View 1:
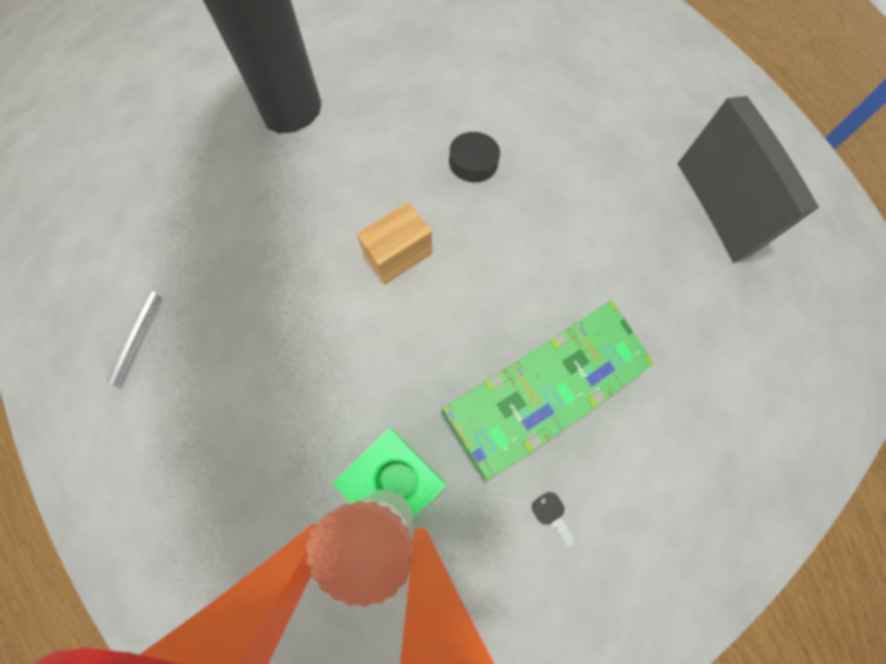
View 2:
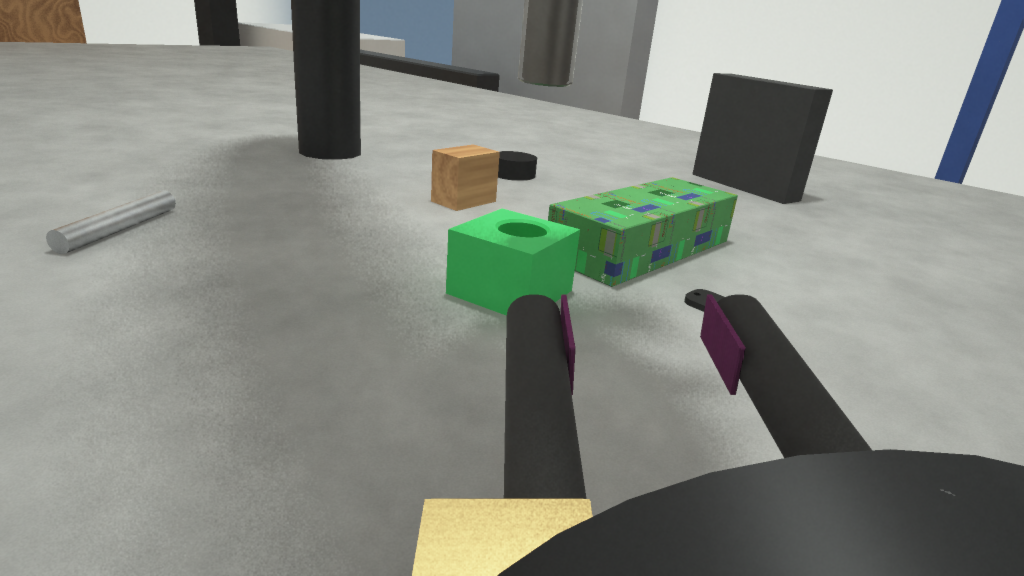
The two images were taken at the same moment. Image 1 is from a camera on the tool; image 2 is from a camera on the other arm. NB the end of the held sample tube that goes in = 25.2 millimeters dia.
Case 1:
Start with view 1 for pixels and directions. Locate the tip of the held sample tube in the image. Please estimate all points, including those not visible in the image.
[384, 516]
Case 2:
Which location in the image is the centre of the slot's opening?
[395, 481]
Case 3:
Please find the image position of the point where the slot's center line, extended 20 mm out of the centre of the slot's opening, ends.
[392, 484]
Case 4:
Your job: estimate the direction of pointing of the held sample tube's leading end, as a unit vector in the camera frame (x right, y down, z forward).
[0.00, 0.22, 0.98]
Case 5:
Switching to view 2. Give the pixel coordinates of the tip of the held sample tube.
[544, 82]
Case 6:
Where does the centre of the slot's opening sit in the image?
[522, 227]
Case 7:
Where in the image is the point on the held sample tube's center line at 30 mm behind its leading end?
[552, 11]
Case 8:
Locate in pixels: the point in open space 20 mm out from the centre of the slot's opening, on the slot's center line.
[526, 190]
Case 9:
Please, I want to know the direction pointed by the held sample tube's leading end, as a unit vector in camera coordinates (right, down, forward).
[-0.09, 0.90, 0.43]
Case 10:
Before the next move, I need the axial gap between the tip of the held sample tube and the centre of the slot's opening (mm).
74 mm
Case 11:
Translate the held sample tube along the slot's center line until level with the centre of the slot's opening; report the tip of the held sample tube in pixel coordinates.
[529, 234]
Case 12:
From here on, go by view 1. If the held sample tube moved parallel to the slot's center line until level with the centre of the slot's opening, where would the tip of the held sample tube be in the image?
[397, 499]
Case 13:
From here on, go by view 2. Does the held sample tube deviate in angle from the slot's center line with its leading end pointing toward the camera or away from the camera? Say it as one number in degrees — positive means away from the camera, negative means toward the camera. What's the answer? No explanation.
+1.0
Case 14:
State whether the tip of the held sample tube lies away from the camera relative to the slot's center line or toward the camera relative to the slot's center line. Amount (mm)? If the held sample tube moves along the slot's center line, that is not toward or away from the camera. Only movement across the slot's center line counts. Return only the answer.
toward, 10 mm
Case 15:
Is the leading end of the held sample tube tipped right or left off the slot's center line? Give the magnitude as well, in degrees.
left, 0.4°
